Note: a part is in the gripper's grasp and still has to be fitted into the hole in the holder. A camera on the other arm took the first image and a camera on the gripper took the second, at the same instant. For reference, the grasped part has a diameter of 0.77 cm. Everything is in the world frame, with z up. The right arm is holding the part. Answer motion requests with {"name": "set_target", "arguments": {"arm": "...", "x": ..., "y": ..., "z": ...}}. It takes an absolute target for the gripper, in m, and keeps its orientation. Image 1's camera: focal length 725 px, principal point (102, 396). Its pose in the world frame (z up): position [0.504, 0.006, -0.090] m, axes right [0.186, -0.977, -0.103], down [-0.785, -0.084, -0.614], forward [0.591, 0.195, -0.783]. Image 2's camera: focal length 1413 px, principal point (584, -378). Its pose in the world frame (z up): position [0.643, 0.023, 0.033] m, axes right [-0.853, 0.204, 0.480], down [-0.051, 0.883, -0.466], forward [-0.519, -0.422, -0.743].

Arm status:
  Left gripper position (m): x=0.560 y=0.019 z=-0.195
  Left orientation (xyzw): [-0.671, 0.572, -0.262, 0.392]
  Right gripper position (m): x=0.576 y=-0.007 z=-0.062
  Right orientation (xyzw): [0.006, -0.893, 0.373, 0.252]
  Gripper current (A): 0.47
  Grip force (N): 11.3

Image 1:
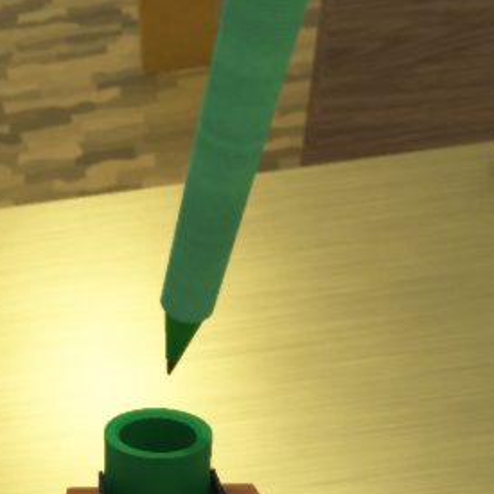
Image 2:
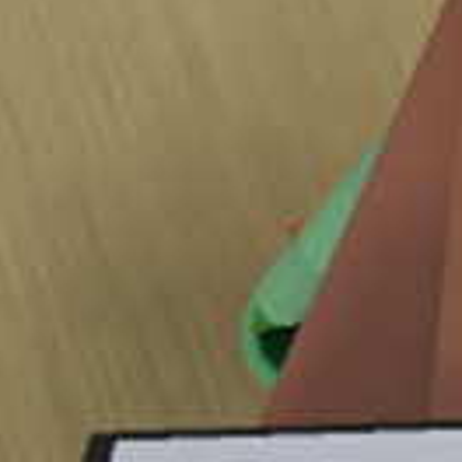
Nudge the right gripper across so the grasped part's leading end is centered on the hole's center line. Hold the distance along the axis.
{"name": "set_target", "arguments": {"arm": "right", "x": 0.571, "y": -0.006, "z": -0.060}}

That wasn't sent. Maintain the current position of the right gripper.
{"name": "set_target", "arguments": {"arm": "right", "x": 0.576, "y": -0.007, "z": -0.062}}
